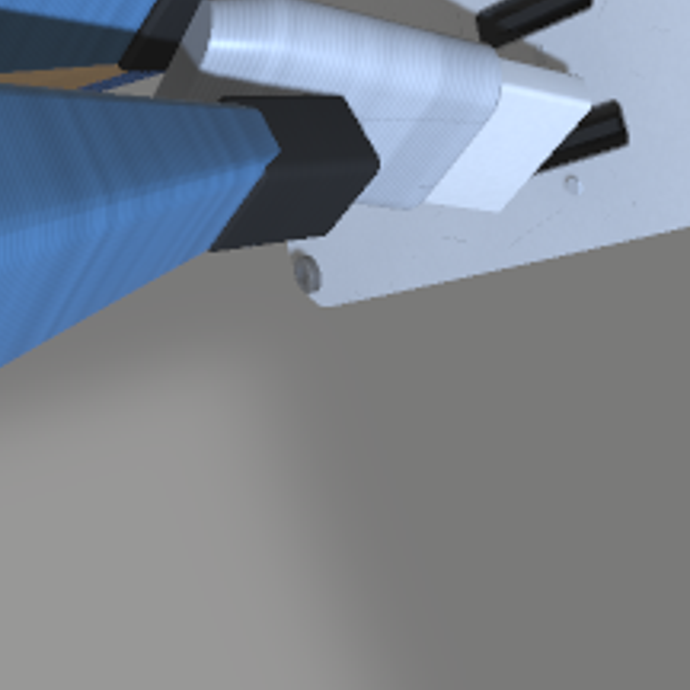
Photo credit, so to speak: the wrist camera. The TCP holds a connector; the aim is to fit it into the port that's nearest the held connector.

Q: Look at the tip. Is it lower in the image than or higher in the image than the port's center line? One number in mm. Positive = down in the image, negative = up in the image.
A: 0
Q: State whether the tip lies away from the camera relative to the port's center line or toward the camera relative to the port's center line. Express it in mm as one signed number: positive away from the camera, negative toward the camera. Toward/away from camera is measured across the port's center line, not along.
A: 0
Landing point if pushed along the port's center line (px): x=563, y=141
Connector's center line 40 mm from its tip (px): x=195, y=81
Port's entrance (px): x=563, y=141
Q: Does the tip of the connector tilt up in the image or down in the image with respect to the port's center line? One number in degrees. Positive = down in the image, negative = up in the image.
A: 18
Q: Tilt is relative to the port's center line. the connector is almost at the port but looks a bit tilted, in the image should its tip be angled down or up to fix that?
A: its tip should be angled up.
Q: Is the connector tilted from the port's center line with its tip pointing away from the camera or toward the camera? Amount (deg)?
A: Toward, 3°
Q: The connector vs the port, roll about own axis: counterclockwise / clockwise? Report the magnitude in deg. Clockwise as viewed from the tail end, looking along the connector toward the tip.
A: Counterclockwise, 25°
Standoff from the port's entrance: 4 mm
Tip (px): x=538, y=147
